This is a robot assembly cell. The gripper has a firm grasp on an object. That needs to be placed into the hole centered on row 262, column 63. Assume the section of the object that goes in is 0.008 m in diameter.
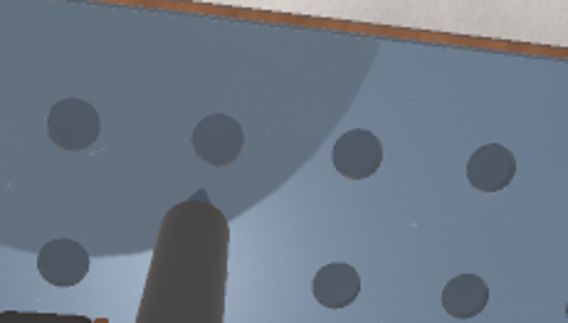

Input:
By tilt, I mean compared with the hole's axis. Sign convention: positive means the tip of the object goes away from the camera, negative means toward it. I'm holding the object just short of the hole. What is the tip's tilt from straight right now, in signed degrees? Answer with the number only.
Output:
-7
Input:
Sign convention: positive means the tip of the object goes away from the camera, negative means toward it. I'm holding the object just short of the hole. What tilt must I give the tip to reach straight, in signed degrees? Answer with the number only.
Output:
7
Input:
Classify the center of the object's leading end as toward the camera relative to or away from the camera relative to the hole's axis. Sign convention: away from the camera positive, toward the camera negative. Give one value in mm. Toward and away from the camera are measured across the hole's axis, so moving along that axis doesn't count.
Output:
-14.6
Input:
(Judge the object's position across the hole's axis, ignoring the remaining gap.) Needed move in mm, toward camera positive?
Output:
-14.6 mm
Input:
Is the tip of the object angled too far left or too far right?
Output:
Too far right
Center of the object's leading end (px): [201, 193]
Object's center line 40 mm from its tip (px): [181, 313]
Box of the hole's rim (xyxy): [36, 238, 89, 287]
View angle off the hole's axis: 20°
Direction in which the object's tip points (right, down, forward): [0.01, -0.38, 0.93]
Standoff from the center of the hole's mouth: 2.9 mm
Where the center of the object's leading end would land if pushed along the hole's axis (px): [200, 188]
